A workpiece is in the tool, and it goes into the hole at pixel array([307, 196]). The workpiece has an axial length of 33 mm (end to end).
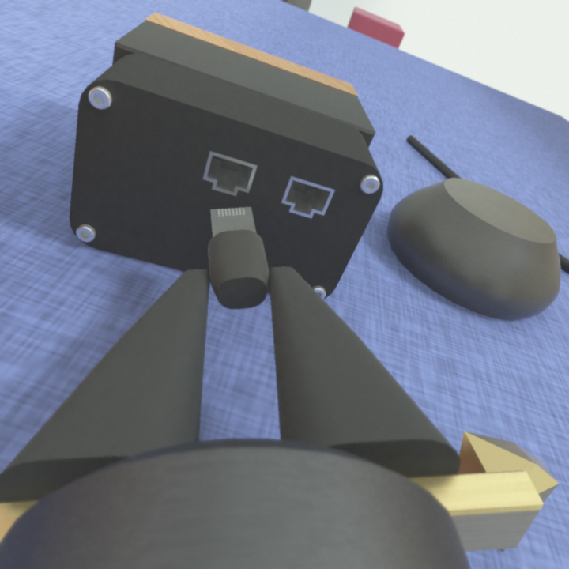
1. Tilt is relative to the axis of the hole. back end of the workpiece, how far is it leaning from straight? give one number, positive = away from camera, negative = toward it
+4.5°
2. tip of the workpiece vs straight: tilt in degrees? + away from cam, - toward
-4.5°
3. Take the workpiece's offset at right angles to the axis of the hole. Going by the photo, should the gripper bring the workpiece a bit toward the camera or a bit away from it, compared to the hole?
A bit toward the camera, 2.7 mm.
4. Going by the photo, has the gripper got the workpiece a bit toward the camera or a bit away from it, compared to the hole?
A bit away from the camera, 2.7 mm.
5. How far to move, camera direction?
2.7 mm toward the camera.
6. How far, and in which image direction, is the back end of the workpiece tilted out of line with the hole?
8.1° to the right
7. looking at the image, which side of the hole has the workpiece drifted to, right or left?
left
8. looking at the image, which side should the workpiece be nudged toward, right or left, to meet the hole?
right
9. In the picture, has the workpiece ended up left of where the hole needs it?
Yes
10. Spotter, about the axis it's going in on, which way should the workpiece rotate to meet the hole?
Clockwise
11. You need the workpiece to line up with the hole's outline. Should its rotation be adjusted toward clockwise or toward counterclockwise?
It should be adjusted toward clockwise.
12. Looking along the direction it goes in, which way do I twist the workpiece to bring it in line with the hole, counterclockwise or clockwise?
Twist it 18.0° clockwise.
